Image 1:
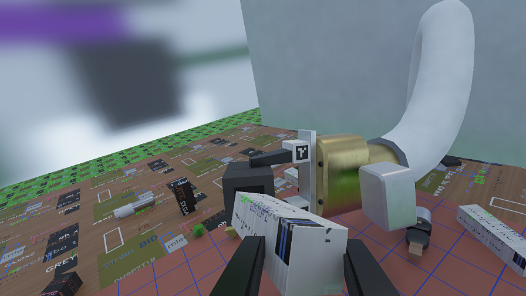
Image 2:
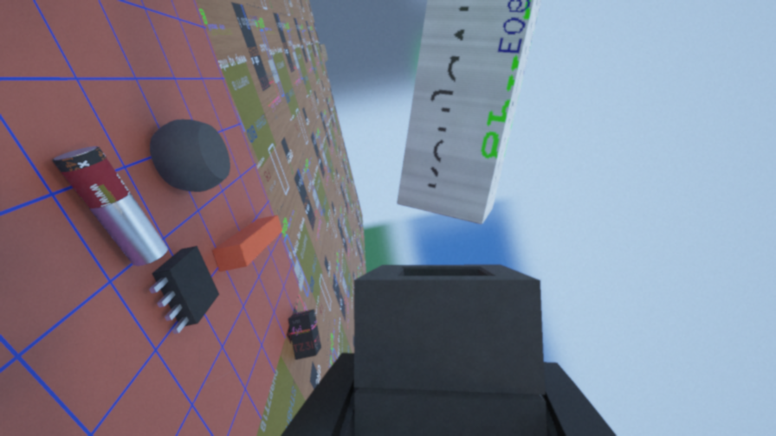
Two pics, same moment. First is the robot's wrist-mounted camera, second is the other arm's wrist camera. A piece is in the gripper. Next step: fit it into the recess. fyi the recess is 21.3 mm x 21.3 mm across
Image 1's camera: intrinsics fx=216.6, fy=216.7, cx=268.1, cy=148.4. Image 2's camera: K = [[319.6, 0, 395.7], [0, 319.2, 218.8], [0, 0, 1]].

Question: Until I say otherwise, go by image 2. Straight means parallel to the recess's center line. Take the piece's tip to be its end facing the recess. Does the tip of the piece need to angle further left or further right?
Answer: Further right
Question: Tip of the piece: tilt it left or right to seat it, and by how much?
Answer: Right by 12°
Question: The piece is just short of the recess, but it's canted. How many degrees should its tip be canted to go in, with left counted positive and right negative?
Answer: -12°
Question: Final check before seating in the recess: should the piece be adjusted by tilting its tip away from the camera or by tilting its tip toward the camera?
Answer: It should be adjusted by tilting its tip 18° toward the camera.
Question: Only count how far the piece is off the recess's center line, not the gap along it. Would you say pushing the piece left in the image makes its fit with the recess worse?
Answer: No
